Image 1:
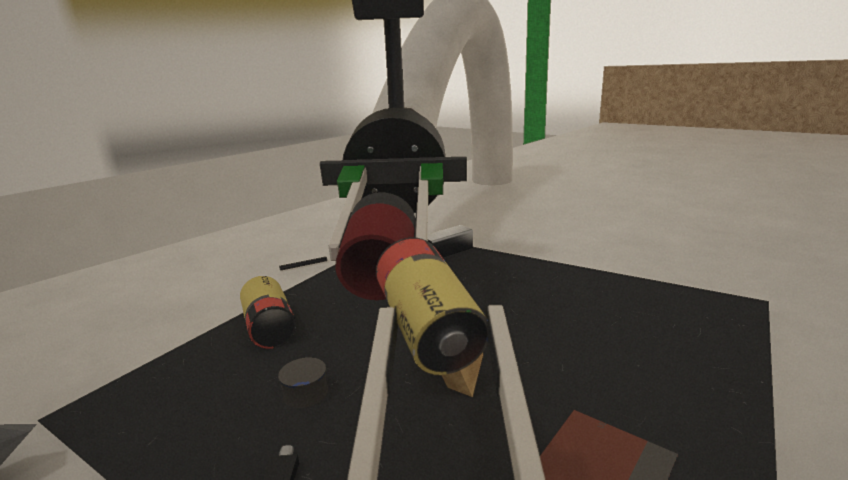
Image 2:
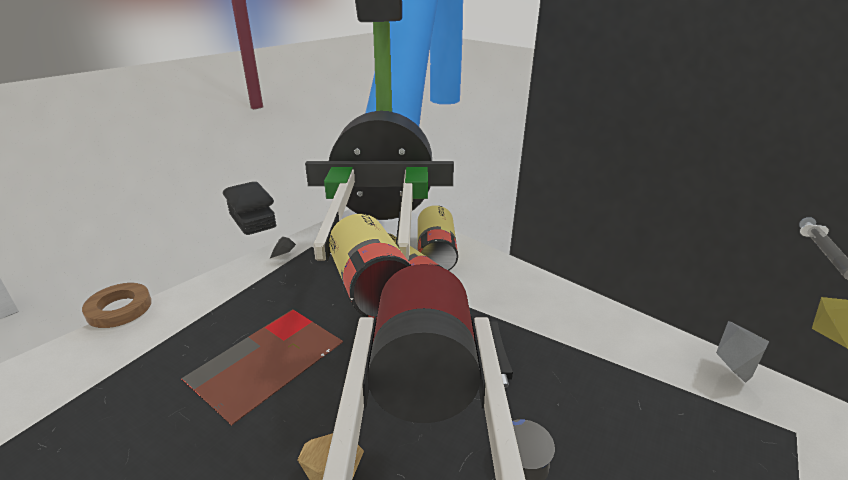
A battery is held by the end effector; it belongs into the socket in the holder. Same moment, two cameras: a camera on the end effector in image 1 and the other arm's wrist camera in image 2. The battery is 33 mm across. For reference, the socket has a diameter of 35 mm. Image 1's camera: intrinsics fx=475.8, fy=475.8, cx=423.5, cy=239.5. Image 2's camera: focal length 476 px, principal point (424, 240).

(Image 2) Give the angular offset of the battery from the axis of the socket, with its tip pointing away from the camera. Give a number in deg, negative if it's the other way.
-2

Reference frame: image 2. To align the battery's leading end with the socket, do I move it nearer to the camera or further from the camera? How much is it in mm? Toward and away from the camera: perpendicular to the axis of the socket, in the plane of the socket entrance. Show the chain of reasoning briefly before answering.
Image 2: tip at (385, 289), socket at (424, 303)
Image 1: tip at (407, 266), socket at (374, 268)
Let g be the gap along the axis, d the offset away from image 2's camera, and s the offset to the right in image 2
s ≈ -18.3 mm
In image 2 it looks 6.4 mm out along the axis: 0.51 g - 0.86 d - 0.07 s = 6.4
In image 1 it looks -4.3 mm out along the axis: 0.54 g + 0.79 d + 0.28 s = -4.3
Solving: g = 5.5 mm, d = -2.7 mm
Final answer: 2.7 mm further

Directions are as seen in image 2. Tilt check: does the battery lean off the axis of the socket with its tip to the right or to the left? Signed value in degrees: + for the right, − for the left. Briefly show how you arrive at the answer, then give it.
Tip at (385, 289)
50 mm back along its center line: (361, 248)
If it were straight, that would be at (391, 245)
The difference has a component of 29.8 px to the left
At about 1.79 px/mm, that's 29.8 / 1.79 = 16.6 mm
Its rear end leans asin(16.6 / 50) = 19° that way, so its tip points to the right
Final answer: 19
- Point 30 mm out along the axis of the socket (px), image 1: (367, 303)
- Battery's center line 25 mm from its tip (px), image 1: (423, 293)
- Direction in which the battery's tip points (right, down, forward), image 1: [-0.32, -0.45, 0.84]
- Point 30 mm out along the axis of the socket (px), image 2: (424, 273)
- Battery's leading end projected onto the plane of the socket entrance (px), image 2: (384, 295)
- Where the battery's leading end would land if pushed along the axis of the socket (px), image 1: (408, 260)
